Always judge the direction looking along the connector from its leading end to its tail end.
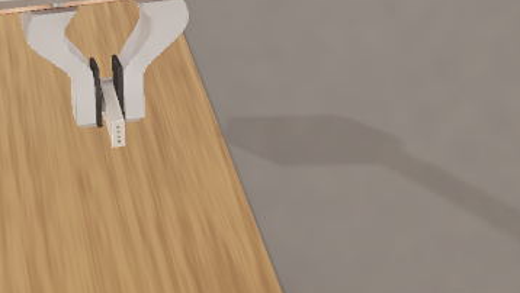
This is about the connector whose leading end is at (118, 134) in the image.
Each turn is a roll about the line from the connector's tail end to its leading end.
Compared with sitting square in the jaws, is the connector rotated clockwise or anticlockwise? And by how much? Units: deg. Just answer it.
3° anticlockwise
